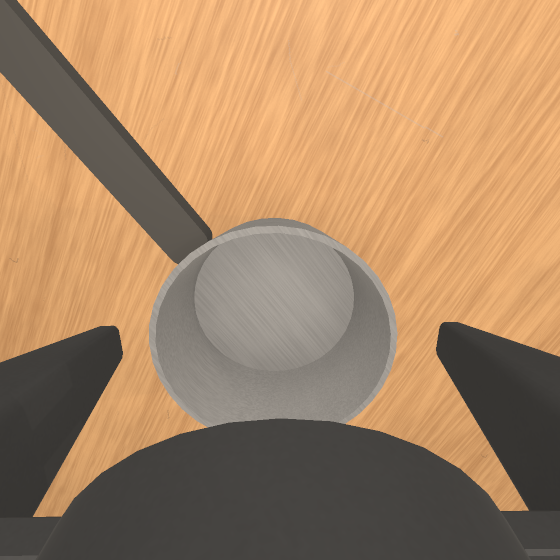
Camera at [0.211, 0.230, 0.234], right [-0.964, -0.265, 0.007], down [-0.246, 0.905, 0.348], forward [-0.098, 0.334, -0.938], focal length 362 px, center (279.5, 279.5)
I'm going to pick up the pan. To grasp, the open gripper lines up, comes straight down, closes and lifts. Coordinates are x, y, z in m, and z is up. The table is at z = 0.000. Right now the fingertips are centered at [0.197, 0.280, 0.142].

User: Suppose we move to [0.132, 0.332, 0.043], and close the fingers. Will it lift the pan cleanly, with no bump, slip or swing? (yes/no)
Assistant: no

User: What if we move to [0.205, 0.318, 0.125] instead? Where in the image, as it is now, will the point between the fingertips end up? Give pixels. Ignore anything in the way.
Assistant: [230, 398]

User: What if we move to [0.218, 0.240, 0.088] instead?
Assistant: [253, 167]

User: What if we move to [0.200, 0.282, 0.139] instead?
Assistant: [268, 337]

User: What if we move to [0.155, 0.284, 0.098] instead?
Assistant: [373, 317]
